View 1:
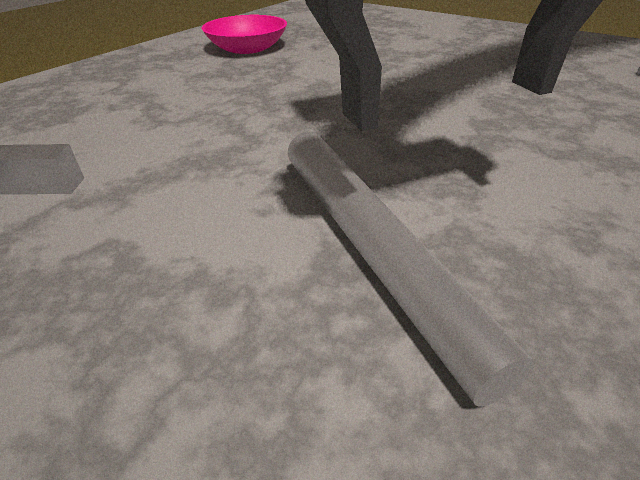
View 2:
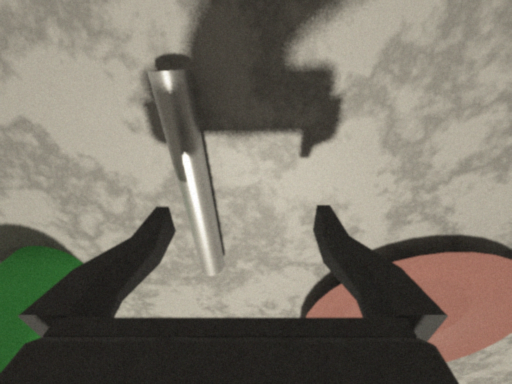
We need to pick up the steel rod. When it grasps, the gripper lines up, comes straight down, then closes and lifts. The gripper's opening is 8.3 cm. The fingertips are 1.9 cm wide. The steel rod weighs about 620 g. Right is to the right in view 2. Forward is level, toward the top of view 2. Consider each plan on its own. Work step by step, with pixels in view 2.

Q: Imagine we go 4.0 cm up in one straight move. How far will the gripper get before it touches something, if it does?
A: Path of the gripper's tip: [243, 219] to [237, 278]
Height above the table: 6.2 cm to 10.2 cm
Nothing is in the way.
Answer: All the way

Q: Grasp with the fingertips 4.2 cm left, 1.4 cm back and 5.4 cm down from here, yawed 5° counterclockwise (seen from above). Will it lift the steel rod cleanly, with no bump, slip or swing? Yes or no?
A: Open fingertips: [149, 194] and [247, 186]
Their height above the table: 0.8 cm
Way in: clear.
The fingers overlap it by 1.6 cm from their tips.
Width at the pads: 2.4 cm
Once gripped, the pads press on it head-on.
Weight: about 620 g
Center of mass: [196, 193], 0.0 cm horizontally from the middle of where it's gripped
The pads can hold that.
Answer: Yes

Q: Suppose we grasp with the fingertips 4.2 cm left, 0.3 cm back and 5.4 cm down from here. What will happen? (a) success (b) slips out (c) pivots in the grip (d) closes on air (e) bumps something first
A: Open fingertips: [144, 180] and [247, 179]
Their height above the table: 0.8 cm
Way in: clear.
The fingers overlap it by 1.6 cm from their tips.
Width at the pads: 2.3 cm
Once gripped, the pads press on it head-on.
Weight: about 620 g
Center of mass: [196, 193], 1.1 cm horizontally from the middle of where it's gripped
The pads can hold that.
Answer: a

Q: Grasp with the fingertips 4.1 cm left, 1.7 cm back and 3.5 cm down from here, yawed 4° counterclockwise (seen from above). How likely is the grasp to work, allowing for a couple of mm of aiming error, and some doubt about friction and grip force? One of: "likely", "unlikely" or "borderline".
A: Open fingertips: [141, 211] and [247, 203]
Their height above the table: 2.7 cm
Way in: clear.
Between the pads: nothing. They close 0.3 cm short of it.
Answer: unlikely

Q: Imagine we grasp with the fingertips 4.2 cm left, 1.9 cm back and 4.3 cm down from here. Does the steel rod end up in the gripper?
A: Open fingertips: [143, 204] and [247, 203]
Their height above the table: 1.9 cm
Way in: clear.
The fingers overlap it by 0.5 cm from their tips.
They meet a corner or a slope.
That's too steep for friction to hold.
Answer: No.

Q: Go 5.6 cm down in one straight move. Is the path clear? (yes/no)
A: Path of the gripper's tip: [243, 219] to [247, 174]
Height above the table: 6.2 cm to 0.6 cm
After 3.8 cm, a finger hits the steel rod at [186, 175].
Answer: no

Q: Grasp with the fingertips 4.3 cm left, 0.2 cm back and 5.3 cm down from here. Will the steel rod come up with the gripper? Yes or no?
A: Open fingertips: [142, 179] and [245, 178]
Their height above the table: 1.0 cm
Way in: clear.
The fingers overlap it by 1.4 cm from their tips.
Width at the pads: 2.4 cm
Once gripped, the pads press on it head-on.
Weight: about 620 g
Center of mass: [196, 193], 1.2 cm horizontally from the middle of where it's gripped
The pads can hold that.
Answer: Yes

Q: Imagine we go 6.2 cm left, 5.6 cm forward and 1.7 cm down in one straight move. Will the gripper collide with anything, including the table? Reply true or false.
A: Path of the gripper's tip: [243, 219] to [121, 112]
Height above the table: 6.2 cm to 4.6 cm
Nothing is in the way.
Answer: false
